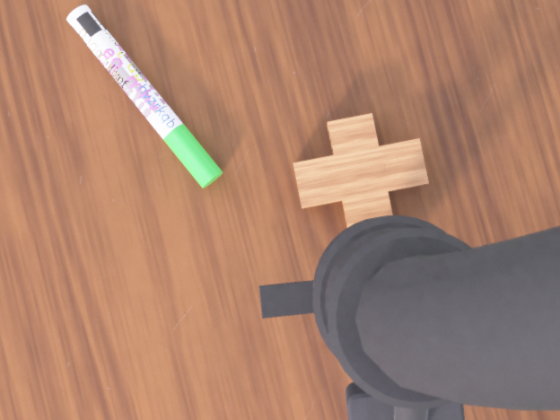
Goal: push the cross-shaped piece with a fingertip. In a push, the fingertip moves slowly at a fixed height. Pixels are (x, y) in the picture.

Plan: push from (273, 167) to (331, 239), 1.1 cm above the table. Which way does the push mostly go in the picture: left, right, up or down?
down

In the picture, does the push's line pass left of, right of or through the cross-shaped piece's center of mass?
Left of it

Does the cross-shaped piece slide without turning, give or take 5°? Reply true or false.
false
